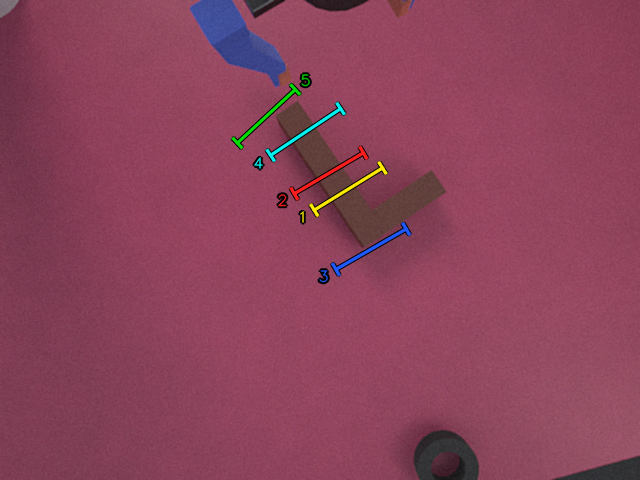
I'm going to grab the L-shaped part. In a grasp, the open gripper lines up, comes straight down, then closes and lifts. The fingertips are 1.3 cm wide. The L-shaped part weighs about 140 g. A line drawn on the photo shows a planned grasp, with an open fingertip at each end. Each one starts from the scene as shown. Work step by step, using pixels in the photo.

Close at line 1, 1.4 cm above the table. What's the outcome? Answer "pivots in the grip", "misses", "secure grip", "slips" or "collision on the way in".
Open fingertips: [314, 210] and [382, 167]
Way in: clear.
The fingers overlap it by 1.7 cm from their tips.
Width at the pads: 2.4 cm
Once gripped, the pads press on it head-on.
Weight: about 140 g
Center of mass: [354, 184], 1.4 cm horizontally from the middle of where it's gripped
The pads can hold that.
Answer: secure grip

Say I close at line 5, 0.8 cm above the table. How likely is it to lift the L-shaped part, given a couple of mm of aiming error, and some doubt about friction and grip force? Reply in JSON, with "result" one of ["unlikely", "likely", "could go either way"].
Open fingertips: [237, 142] and [295, 89]
Way in: clear.
Between the pads: nothing. They close 0.6 cm to the side of it.
Answer: {"result": "unlikely"}

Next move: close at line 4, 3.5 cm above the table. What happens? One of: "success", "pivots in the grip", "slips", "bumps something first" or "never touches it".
Open fingertips: [270, 155] and [340, 108]
Way in: clear.
Between the pads: nothing. They close 0.4 cm short of it.
Answer: never touches it
